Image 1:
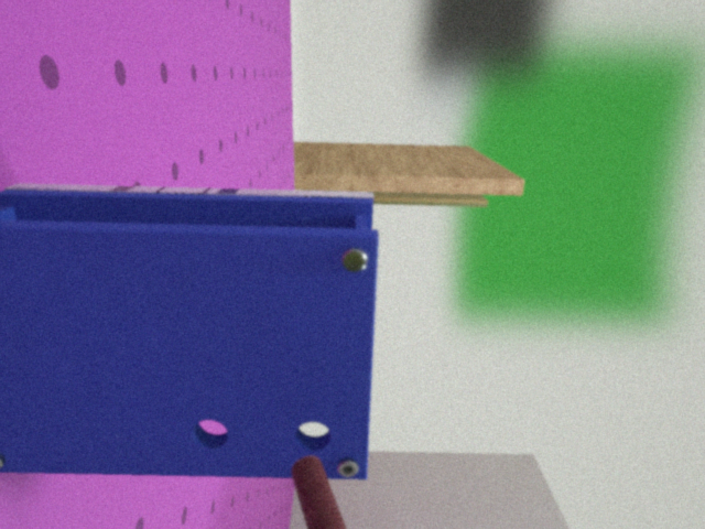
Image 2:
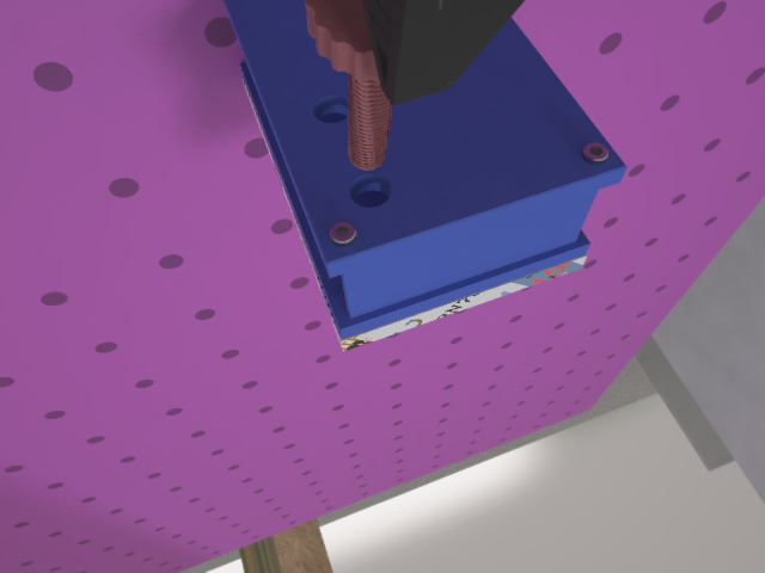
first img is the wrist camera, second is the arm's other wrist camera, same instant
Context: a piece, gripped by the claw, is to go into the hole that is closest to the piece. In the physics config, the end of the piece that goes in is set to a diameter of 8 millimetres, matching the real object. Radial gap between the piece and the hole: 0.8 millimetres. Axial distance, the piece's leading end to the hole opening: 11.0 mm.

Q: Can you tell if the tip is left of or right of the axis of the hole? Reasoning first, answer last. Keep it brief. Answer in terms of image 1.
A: Tip at (306, 467), hole at (313, 436)
Gap along the axis ≈ 11.0 mm
Pushed straight in, it lands at (309, 436)
Its miss has a component of 3.5 px left
Scale that way ≈ 3.72 px/mm
Offset = 3.5 / 3.72 = 0.9 mm
=> left
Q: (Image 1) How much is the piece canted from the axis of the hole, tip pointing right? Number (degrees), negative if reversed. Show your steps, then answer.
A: Tip at (306, 467)
10 mm back along its center line: (317, 499)
If it were straight, that would be at (302, 500)
The difference has a component of 14.5 px right
At about 4.37 px/mm, that's 14.5 / 4.37 = 3.3 mm
Its rear end leans asin(3.3 / 10) = 19° that way, so its tip points left
=> -19
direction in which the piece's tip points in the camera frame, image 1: [-0.33, -0.39, 0.86]
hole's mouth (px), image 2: (370, 190)
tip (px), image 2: (366, 153)
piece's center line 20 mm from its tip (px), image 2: (370, 106)
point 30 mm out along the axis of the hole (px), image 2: (362, 84)
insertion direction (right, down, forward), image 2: [0.03, 0.50, 0.86]
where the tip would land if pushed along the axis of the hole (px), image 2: (369, 187)
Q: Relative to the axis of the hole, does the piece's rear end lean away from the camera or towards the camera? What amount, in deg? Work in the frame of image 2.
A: towards, 19°
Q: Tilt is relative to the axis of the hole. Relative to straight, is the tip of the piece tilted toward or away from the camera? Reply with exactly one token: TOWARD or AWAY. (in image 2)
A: AWAY
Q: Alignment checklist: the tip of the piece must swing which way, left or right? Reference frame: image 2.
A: right
